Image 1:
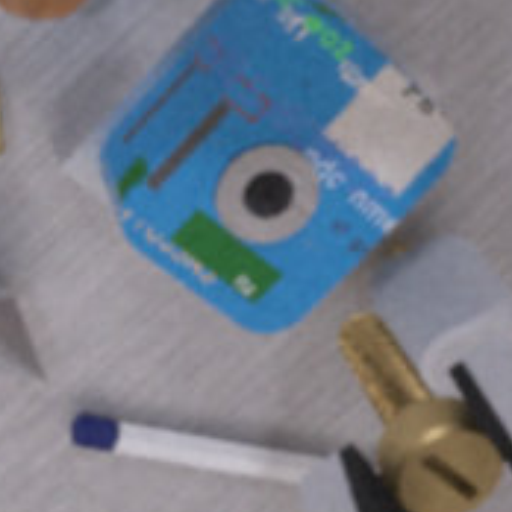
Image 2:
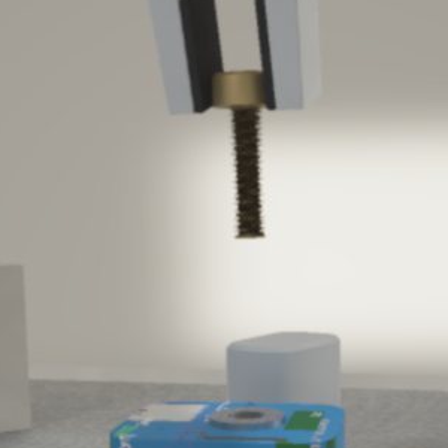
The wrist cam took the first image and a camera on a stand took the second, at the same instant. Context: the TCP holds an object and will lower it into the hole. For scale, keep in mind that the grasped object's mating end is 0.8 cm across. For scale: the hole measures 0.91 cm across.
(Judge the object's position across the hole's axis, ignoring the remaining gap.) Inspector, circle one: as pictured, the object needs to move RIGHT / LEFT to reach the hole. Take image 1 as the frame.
Left

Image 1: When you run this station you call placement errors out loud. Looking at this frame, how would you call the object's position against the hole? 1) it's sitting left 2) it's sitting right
2

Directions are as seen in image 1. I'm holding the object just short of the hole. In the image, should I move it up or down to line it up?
up

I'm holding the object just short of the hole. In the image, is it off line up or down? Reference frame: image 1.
down

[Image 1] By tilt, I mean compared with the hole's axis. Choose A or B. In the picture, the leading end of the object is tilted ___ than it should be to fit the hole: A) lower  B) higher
A
